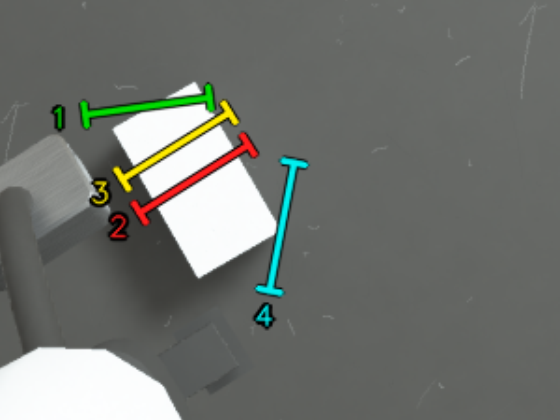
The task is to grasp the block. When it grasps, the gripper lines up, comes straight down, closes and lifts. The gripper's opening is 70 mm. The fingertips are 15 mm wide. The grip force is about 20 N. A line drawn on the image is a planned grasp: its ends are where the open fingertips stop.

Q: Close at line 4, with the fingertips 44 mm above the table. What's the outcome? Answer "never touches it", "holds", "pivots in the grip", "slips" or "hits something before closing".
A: slips
